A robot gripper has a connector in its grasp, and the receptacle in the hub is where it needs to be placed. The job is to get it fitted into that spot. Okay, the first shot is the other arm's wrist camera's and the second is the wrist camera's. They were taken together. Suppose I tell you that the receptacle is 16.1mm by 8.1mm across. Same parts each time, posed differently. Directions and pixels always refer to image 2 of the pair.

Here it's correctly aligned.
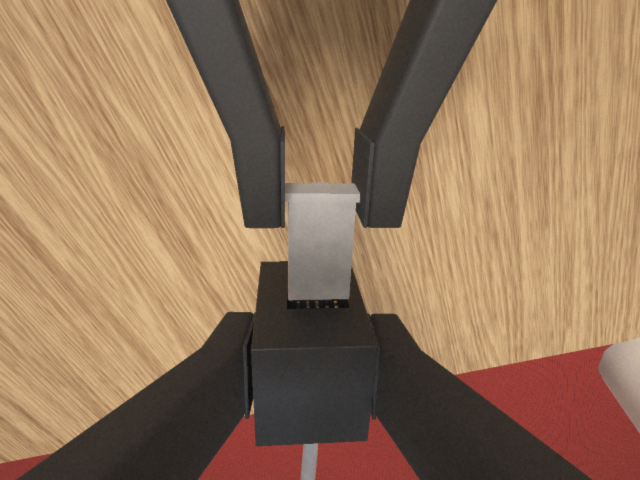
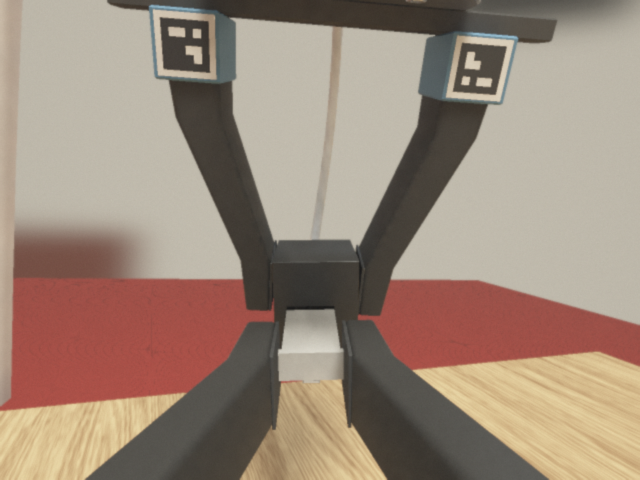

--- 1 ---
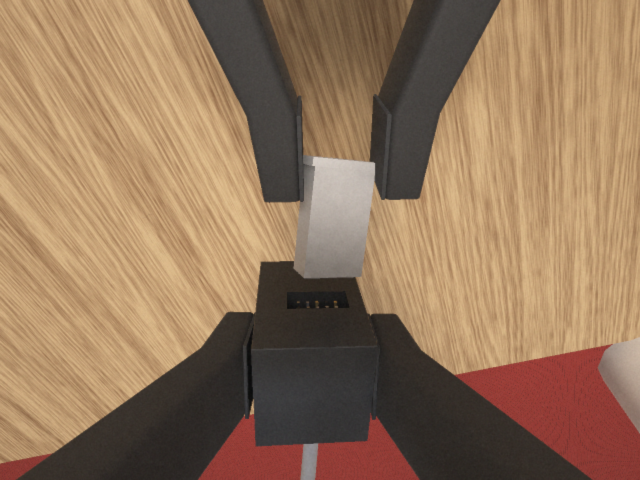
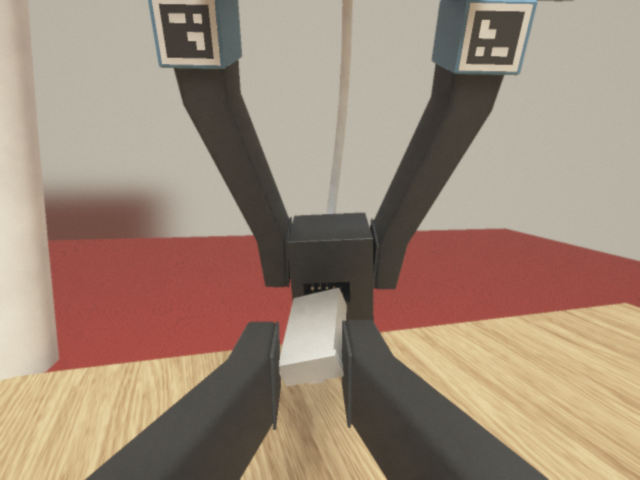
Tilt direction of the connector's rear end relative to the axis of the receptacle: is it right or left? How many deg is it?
Left, 4°

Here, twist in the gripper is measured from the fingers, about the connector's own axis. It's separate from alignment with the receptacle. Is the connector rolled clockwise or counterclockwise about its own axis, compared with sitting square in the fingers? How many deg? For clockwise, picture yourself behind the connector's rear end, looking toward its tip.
Counterclockwise, 21°

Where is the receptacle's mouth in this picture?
(326, 293)

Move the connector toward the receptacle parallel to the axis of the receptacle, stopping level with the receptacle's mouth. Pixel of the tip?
(320, 288)

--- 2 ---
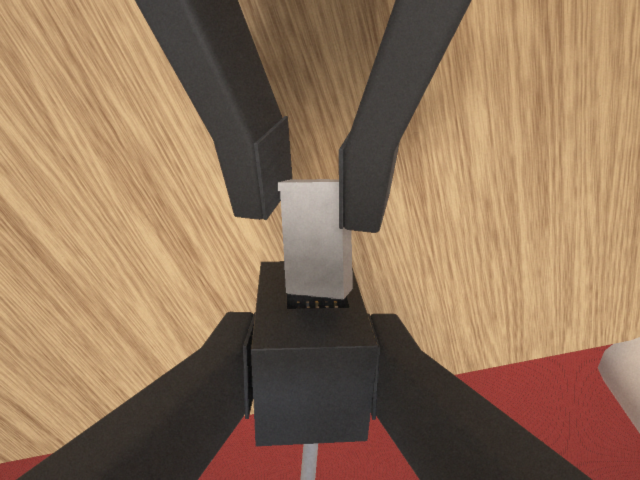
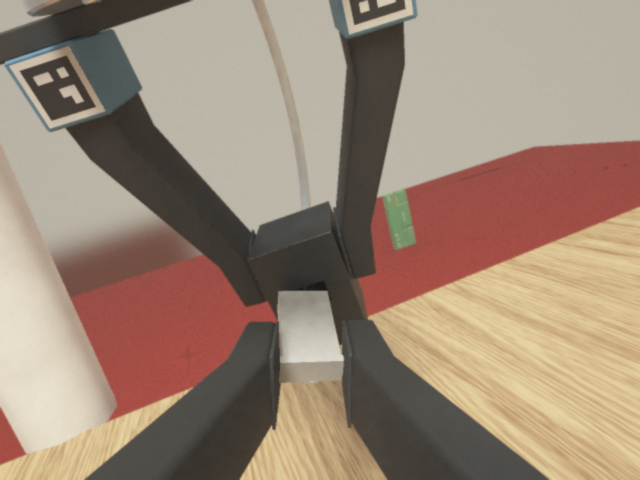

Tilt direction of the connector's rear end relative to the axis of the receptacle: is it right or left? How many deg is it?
Right, 8°

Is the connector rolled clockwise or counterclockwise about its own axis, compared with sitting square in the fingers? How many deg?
Clockwise, 6°

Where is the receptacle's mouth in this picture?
(305, 297)

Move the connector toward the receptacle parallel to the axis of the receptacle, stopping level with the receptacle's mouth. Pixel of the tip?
(302, 293)

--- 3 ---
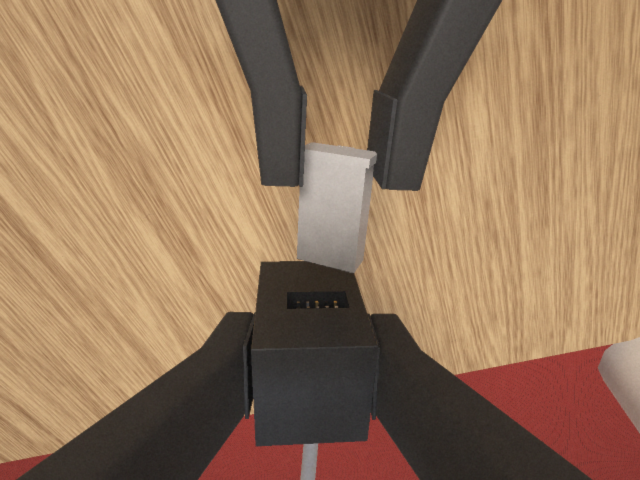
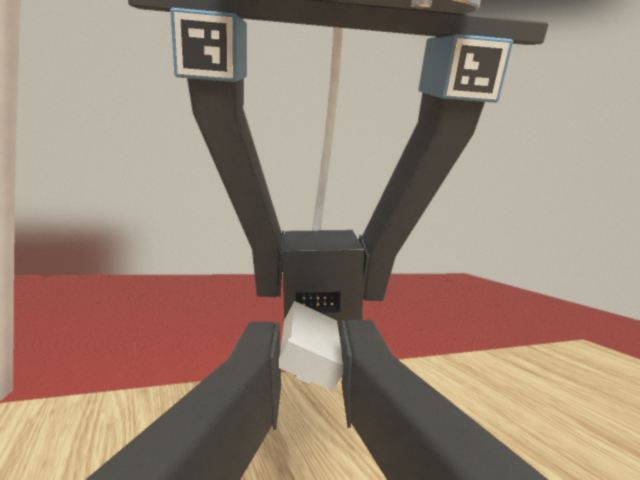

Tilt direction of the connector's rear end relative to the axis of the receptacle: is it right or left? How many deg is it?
Left, 1°

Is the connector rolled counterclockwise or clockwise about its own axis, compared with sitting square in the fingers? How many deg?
Clockwise, 27°

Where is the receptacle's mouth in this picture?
(318, 302)

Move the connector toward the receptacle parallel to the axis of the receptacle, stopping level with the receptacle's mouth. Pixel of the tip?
(309, 306)

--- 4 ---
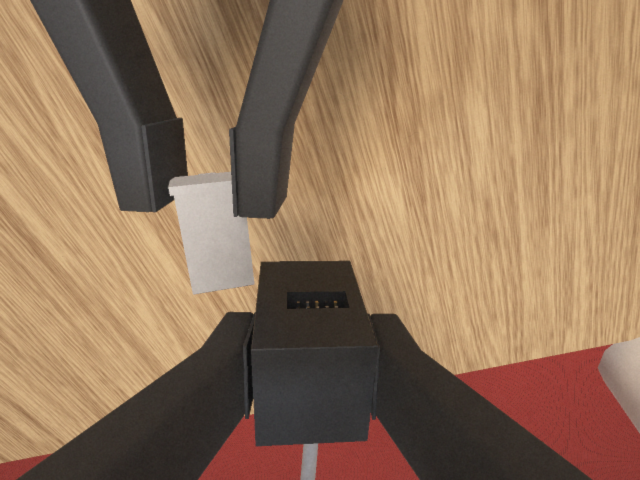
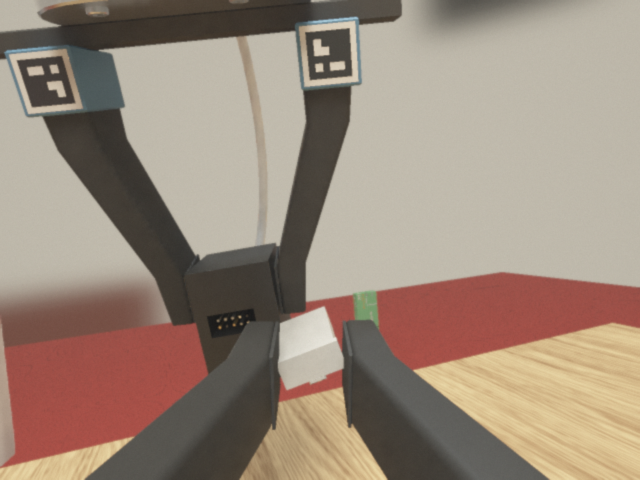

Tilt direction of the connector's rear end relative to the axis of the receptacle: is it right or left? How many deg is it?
Right, 3°

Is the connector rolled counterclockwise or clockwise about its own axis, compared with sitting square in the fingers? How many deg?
Counterclockwise, 20°

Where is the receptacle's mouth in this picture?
(232, 323)

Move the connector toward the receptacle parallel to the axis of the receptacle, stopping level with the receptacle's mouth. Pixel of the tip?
(306, 320)

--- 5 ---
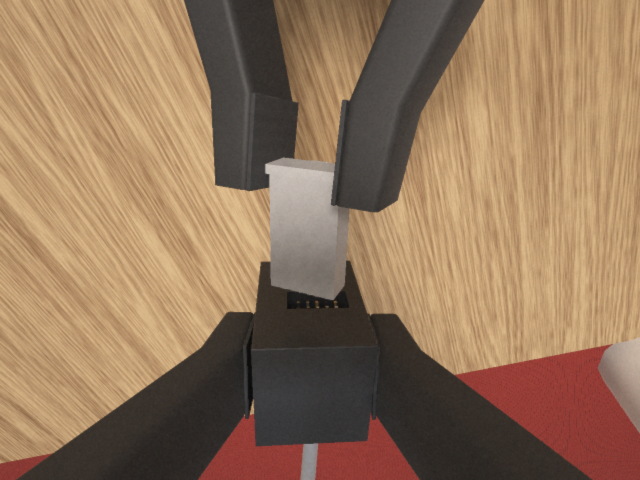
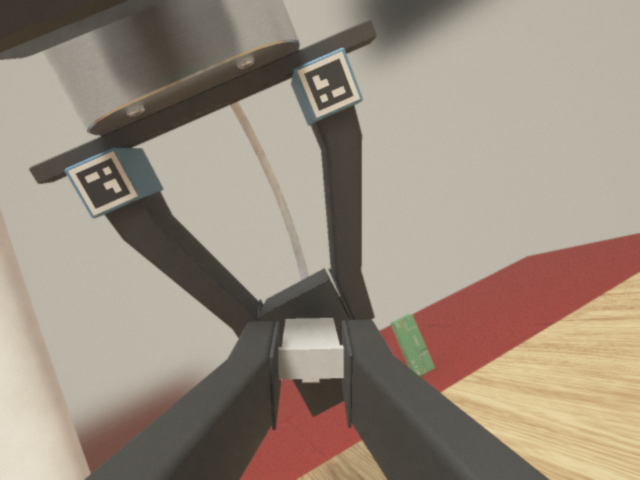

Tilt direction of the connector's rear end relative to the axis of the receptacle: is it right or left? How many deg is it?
Right, 1°

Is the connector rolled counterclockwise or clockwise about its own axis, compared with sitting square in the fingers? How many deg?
0°

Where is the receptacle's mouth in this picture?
(313, 348)

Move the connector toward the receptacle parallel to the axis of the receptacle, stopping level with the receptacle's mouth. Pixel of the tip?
(309, 321)
